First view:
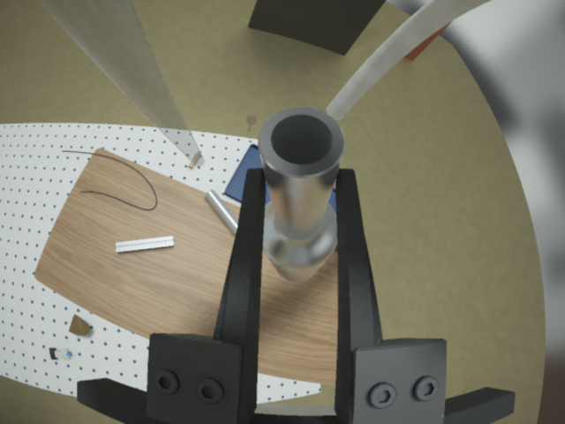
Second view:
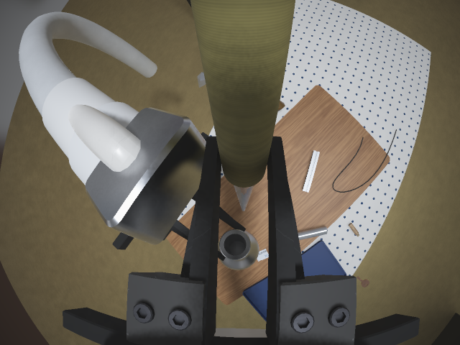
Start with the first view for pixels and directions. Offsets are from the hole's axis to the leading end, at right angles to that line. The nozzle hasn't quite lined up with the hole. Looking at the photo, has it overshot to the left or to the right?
It has overshot to the left.
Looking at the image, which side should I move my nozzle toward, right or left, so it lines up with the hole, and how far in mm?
Right, 20.5 mm
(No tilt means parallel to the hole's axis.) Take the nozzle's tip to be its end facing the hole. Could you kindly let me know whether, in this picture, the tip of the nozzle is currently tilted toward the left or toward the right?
The tip is tilted toward the right.
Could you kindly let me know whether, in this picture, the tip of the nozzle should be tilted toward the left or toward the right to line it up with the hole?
The tip should be tilted toward the left.
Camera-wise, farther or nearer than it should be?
Nearer
